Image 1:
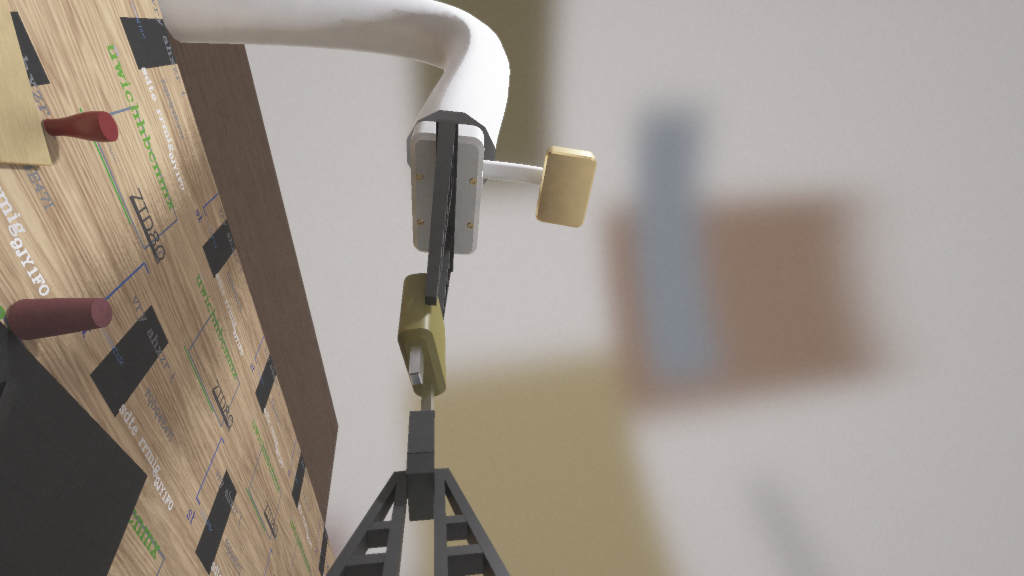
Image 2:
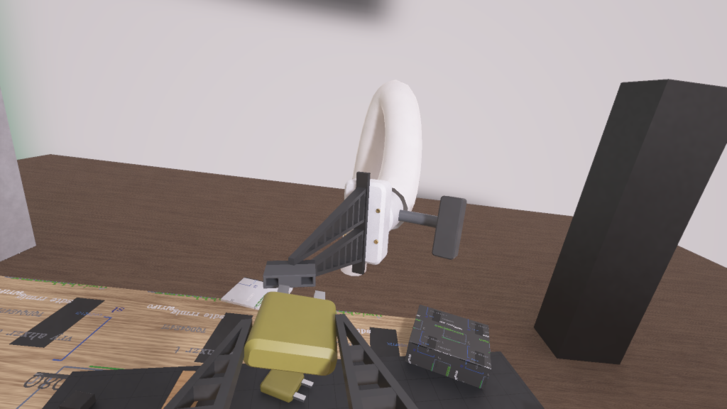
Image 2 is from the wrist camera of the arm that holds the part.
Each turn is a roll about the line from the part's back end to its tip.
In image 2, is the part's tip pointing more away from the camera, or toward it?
away
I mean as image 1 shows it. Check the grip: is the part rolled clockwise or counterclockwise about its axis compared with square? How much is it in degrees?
counterclockwise, 11°
